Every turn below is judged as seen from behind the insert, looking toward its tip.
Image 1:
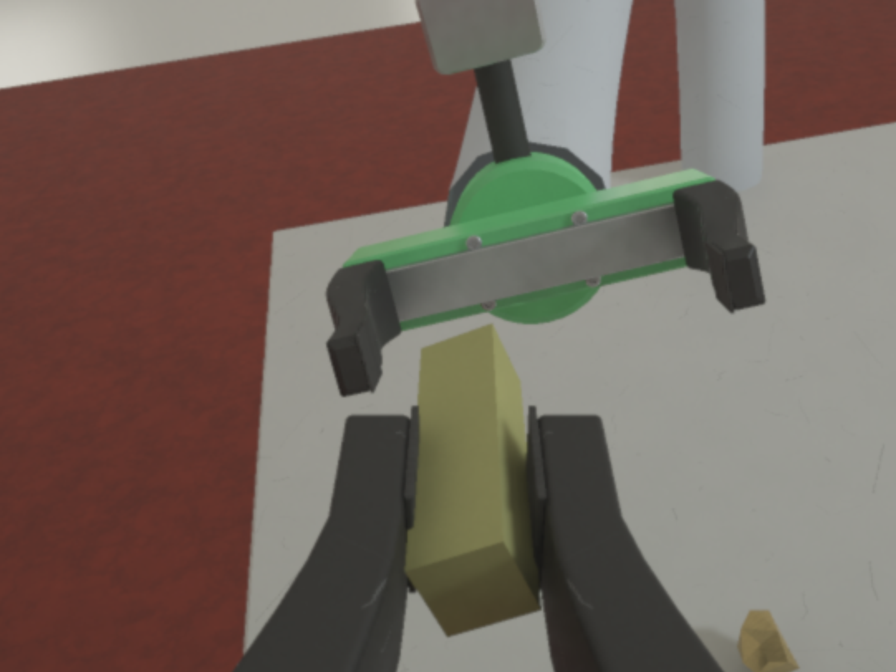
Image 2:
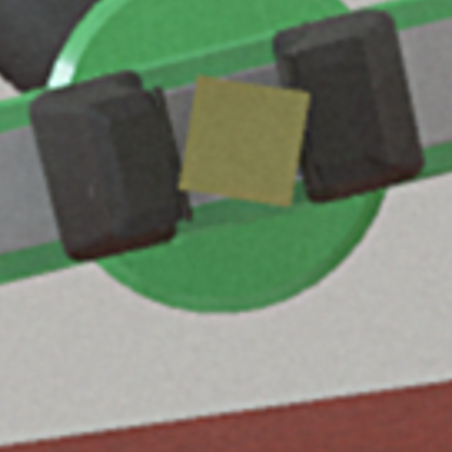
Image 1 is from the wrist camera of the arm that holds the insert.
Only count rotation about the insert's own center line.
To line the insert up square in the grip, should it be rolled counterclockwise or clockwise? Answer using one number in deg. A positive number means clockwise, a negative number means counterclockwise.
23

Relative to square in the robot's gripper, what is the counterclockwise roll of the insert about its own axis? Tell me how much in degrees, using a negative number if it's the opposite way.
23
